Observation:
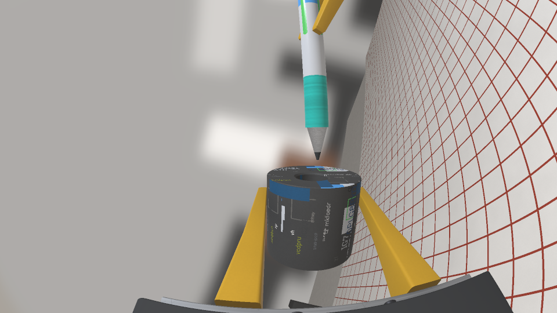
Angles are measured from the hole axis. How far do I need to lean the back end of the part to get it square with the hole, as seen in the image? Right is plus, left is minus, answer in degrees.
3°
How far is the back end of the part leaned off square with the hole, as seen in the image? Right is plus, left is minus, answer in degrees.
-3°
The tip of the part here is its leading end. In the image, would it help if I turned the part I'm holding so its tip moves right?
No
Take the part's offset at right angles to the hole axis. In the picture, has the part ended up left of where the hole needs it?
No
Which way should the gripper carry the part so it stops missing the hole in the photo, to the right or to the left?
It should carry it to the left.
